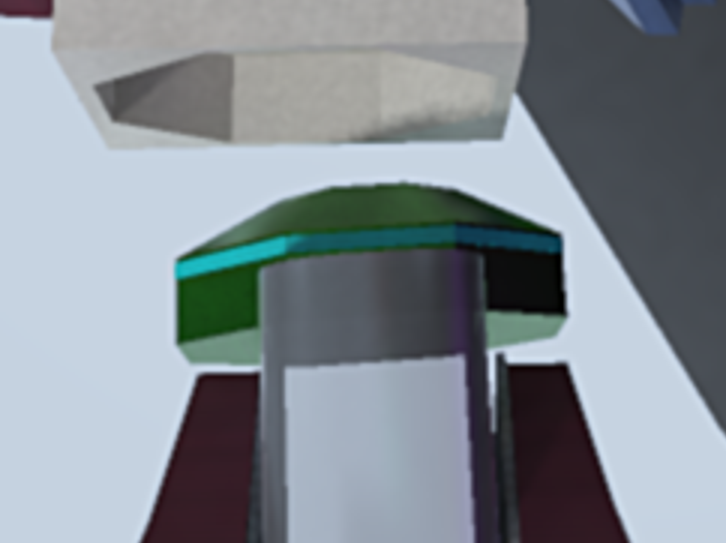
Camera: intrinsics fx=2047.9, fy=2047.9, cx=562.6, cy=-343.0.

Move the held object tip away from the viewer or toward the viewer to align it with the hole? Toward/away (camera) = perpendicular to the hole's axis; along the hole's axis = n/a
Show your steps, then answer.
Tip at (369, 200), hole at (299, 100)
Gap along the axis ≈ 5.9 mm
Pushed straight in, it lands at (369, 119)
Its miss has a component of 20.1 px away from the viewer
Scale that way ≈ 3.12 px/mm
Offset = 20.1 / 3.12 = 6.4 mm
=> Toward
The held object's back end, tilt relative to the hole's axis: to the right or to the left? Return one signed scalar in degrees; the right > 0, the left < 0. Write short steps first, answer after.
Tip at (369, 200)
20 mm back along its center line: (379, 495)
If it were straight, that would be at (368, 495)
The difference has a component of 11.1 px to the right
At about 14.57 px/mm, that's 11.1 / 14.57 = 0.8 mm
Its back end leans asin(0.8 / 20) = 2° that way, so its tip points to the left
=> +2
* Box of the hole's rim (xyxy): [95, 50, 496, 142]
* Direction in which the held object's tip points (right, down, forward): [-0.08, -0.90, 0.42]
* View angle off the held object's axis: 80 degrees
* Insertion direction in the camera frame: [-0.04, -0.90, 0.42]
